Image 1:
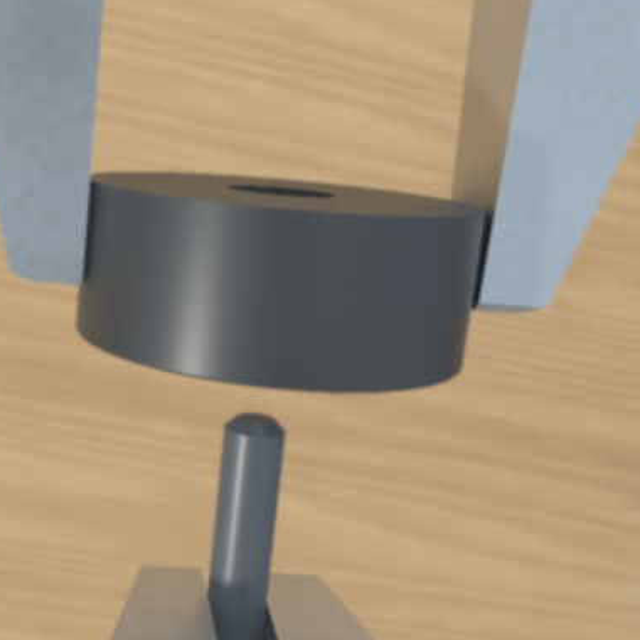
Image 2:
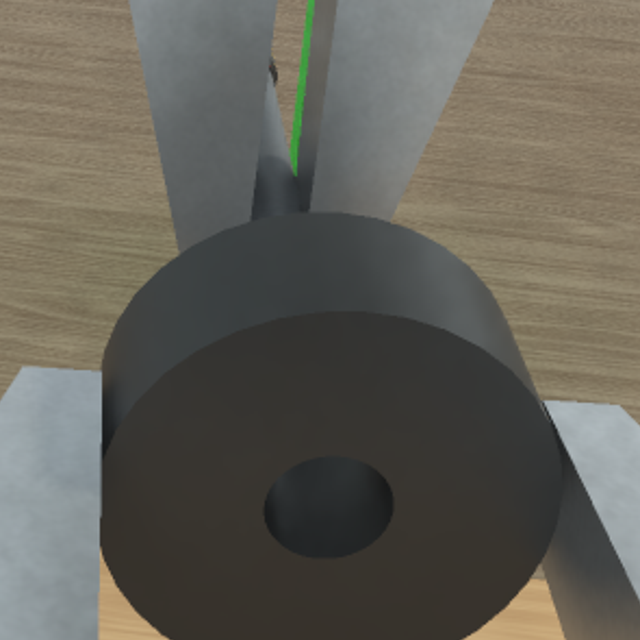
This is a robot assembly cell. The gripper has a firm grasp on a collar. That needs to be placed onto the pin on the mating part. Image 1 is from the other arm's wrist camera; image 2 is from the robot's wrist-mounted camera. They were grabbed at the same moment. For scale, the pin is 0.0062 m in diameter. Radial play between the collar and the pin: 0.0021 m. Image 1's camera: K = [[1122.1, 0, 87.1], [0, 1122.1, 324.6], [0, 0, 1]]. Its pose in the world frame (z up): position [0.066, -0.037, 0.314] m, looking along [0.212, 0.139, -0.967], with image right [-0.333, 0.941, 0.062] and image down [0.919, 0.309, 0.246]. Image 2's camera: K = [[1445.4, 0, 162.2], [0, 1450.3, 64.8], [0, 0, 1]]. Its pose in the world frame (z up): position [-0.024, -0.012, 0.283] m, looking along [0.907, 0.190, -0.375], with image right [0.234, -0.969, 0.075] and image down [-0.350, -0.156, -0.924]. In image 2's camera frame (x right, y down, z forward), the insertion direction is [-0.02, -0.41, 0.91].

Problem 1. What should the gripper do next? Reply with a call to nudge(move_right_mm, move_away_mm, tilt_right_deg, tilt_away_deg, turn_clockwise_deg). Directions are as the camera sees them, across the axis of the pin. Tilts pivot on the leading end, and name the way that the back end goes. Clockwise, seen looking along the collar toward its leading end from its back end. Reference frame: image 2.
nudge(0.0, 0.0, 0, 0, 0)
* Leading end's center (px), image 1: (264,342)
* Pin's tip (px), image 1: (256,418)
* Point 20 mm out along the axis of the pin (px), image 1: (277,218)
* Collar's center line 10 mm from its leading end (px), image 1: (275,241)
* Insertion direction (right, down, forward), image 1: [-0.07, 0.98, 0.20]
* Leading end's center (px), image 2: (307,392)
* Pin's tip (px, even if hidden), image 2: (297,341)
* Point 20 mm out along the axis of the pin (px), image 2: (324,485)
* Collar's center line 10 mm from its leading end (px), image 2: (321,467)
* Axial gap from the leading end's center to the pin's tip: 7.8 mm
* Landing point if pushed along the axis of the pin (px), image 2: (297,341)
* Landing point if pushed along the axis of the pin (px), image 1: (256,418)
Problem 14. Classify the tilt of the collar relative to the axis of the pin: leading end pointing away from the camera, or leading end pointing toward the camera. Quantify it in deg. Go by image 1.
0°
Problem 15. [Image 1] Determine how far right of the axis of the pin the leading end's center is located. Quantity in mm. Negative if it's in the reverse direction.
0.0
